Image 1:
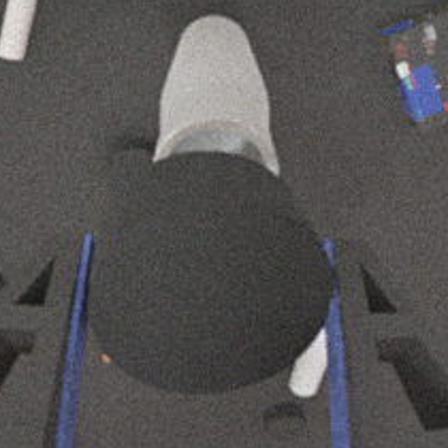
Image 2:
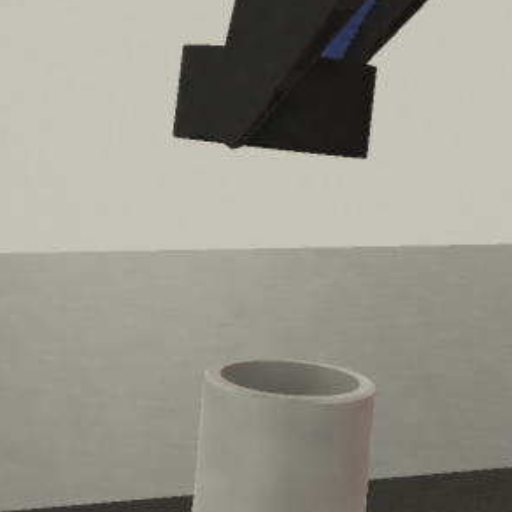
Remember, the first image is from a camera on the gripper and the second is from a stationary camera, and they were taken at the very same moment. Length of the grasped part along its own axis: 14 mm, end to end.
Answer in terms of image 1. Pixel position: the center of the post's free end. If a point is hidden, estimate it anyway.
x=215, y=177
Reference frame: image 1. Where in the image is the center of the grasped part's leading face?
x=201, y=248
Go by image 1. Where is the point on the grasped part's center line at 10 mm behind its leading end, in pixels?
x=210, y=291
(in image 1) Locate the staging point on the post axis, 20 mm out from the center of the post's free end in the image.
x=215, y=227
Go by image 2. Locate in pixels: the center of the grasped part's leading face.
x=269, y=147
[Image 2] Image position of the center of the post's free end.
x=290, y=377
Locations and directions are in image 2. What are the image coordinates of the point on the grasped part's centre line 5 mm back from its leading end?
x=273, y=115
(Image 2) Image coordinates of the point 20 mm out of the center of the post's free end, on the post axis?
x=301, y=249
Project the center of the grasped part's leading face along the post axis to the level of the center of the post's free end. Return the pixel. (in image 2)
x=250, y=375
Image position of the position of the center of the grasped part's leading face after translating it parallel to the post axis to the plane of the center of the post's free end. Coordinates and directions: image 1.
x=205, y=152
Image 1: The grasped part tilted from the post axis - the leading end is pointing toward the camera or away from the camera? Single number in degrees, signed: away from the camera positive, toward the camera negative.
0
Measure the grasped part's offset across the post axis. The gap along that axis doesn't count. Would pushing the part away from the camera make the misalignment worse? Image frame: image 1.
No
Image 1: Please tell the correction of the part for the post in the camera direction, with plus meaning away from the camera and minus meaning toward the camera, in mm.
+6 mm
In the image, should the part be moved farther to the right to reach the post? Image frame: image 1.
Yes
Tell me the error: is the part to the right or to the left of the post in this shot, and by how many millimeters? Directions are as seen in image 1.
To the left, 2 millimeters
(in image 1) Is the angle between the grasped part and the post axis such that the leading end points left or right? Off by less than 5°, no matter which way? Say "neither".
left
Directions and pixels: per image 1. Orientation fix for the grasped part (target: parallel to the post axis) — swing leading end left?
no
